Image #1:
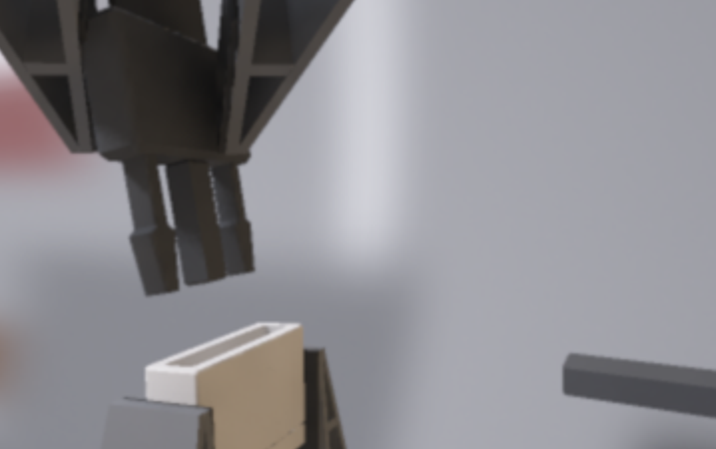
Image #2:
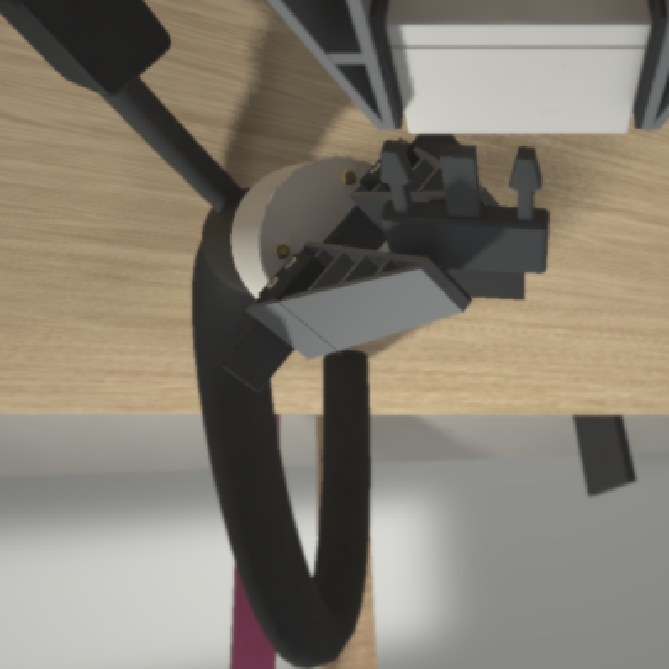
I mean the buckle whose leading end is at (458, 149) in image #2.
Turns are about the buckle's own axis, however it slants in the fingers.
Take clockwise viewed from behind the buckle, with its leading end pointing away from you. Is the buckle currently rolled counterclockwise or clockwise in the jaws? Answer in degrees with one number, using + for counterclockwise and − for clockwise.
-29

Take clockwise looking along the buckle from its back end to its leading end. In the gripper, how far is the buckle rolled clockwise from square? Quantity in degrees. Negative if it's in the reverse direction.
+29

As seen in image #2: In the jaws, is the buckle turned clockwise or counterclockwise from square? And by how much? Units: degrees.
Counterclockwise, 29 degrees
